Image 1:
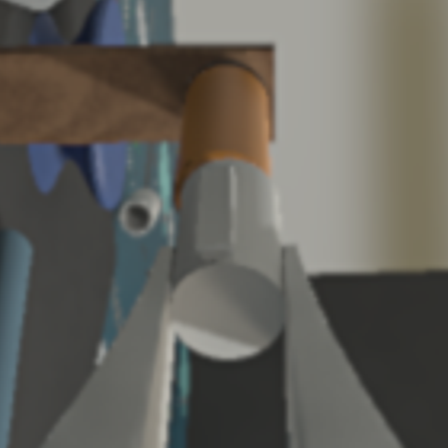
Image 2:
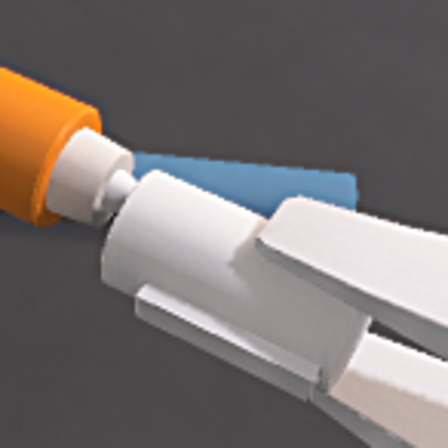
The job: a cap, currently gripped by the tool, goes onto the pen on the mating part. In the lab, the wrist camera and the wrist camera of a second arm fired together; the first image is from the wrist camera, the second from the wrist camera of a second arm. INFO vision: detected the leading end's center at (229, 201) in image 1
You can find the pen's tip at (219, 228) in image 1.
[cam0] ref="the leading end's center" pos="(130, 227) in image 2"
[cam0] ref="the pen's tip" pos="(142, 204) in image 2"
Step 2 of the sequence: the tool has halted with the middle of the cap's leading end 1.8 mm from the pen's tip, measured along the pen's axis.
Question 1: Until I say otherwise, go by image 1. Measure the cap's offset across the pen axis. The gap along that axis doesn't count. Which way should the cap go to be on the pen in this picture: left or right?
left
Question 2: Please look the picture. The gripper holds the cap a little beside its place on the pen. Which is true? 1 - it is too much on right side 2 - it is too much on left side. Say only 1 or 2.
1
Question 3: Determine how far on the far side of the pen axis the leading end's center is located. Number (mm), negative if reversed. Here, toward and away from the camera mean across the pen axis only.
-7
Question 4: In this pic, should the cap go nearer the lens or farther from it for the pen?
Farther
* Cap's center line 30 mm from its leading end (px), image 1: (227, 296)
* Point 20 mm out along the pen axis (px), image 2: (266, 262)
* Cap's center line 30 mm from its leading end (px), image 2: (328, 319)
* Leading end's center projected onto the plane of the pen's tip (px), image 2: (119, 222)
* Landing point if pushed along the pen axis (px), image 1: (229, 196)
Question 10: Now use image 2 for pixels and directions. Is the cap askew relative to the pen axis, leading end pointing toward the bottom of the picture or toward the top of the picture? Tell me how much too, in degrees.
0°
